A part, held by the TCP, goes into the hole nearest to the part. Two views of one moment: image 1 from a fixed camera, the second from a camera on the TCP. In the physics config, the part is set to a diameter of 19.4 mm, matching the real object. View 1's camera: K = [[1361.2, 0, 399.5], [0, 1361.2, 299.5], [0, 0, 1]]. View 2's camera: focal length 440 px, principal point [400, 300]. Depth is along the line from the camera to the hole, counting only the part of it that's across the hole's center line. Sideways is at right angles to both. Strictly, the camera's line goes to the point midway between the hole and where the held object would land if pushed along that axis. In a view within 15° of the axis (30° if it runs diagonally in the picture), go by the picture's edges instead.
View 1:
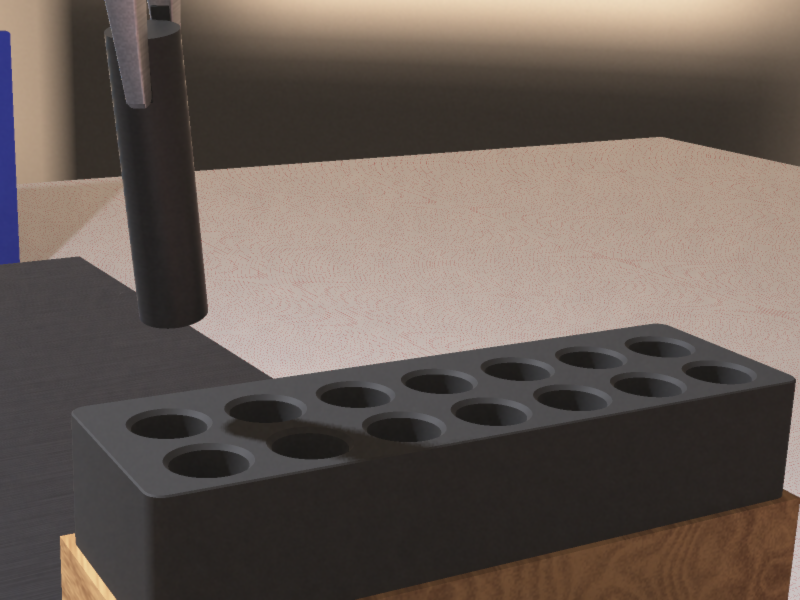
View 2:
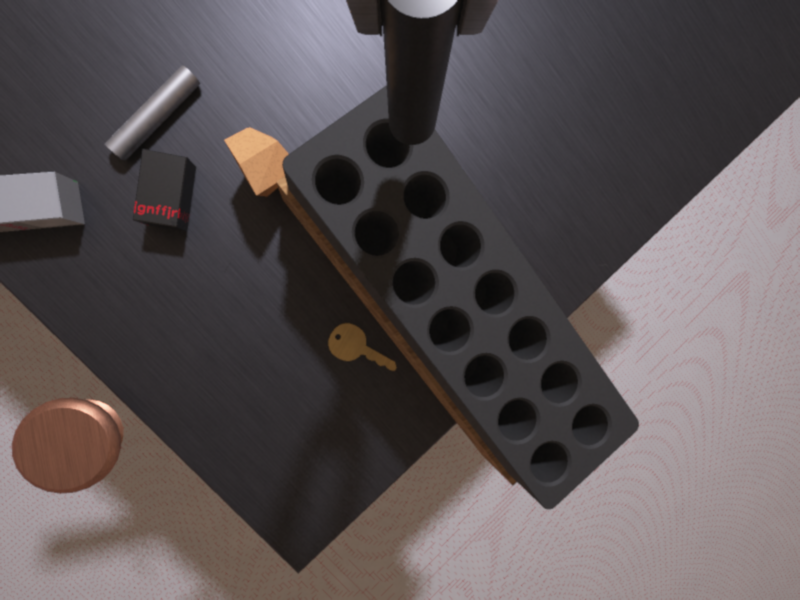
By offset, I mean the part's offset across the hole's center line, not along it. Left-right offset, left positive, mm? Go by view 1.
-1.6 mm
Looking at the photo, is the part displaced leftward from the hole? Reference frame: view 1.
No
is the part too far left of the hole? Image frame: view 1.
no
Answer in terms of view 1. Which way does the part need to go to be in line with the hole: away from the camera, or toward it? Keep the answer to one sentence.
It needs to go toward the camera.
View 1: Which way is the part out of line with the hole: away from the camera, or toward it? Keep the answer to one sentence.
It is out of line away from the camera.
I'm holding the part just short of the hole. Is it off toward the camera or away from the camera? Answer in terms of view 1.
It's off away from the camera.
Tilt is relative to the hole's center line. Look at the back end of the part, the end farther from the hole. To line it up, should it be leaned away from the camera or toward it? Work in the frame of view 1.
Away
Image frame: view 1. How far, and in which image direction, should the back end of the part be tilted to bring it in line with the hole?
5° to the right
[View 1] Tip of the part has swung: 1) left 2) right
2
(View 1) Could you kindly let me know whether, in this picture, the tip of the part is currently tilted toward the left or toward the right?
The tip is tilted toward the right.
